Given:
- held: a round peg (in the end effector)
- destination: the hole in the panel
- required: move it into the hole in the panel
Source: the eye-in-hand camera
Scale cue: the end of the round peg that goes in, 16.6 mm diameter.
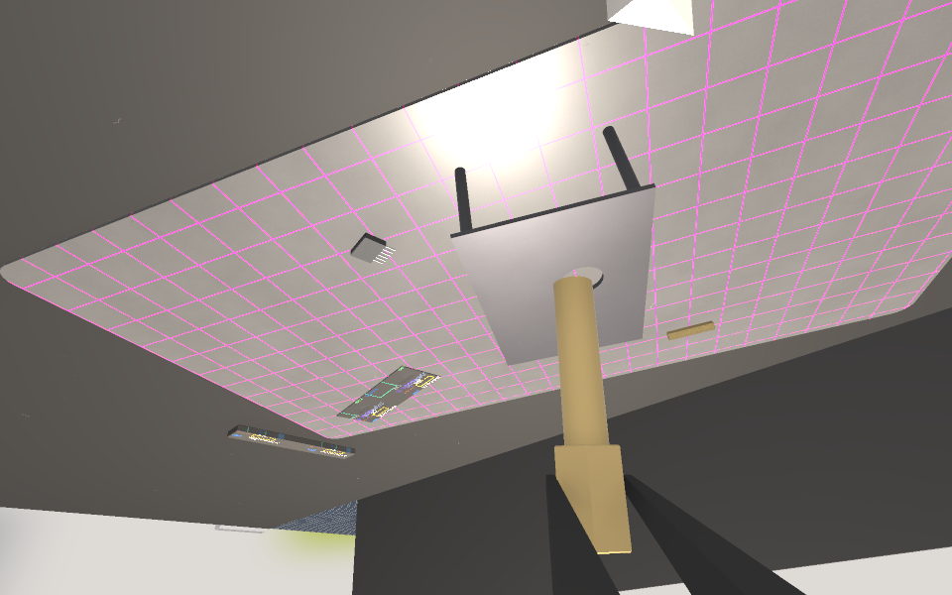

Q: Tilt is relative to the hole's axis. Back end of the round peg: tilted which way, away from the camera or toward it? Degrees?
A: Away from the camera, 11°

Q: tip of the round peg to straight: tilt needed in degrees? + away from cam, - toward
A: +11°

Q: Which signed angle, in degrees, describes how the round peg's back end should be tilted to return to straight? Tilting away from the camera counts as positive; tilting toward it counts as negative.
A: -11°

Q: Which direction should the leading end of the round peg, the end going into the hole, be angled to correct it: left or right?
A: left

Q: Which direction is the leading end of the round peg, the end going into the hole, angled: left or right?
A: right

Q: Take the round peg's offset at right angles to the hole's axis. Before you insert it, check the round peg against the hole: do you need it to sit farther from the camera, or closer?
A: Farther

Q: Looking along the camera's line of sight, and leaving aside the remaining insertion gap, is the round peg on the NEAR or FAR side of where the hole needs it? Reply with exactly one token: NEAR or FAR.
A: NEAR

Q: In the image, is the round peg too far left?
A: Yes
